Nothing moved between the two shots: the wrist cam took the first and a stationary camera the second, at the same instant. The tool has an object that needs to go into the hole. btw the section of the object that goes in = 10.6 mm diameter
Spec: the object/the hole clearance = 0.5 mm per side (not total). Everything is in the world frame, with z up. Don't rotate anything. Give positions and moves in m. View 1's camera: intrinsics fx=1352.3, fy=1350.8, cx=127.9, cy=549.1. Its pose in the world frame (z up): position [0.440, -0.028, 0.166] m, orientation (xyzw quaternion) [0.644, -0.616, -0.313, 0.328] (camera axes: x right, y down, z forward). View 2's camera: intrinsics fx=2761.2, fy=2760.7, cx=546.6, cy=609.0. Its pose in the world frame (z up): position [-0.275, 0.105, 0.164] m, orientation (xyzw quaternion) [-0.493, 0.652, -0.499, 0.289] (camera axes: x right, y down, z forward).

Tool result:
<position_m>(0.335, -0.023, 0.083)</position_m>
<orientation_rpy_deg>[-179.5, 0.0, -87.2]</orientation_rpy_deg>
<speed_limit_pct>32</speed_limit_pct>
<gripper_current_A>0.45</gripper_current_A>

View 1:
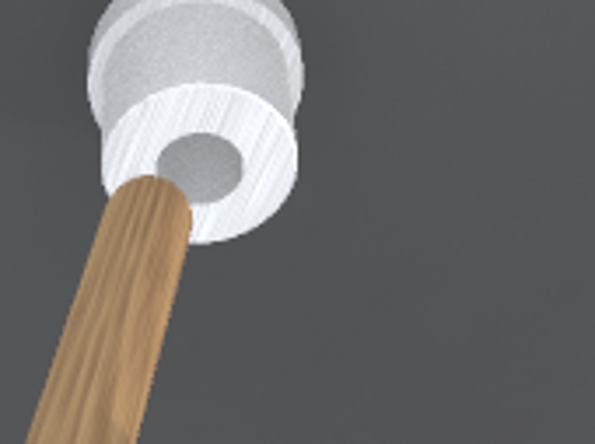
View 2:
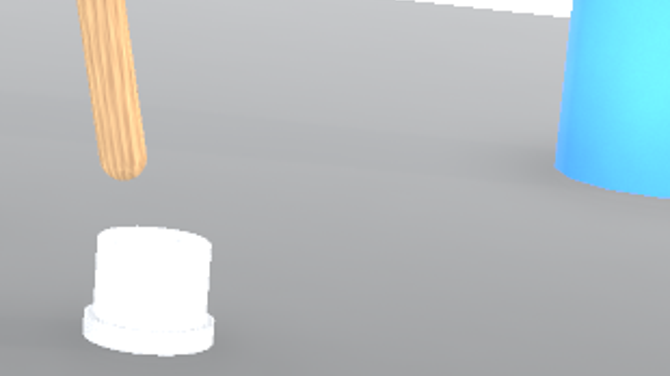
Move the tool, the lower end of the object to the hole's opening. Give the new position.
(0.330, -0.029, 0.071)
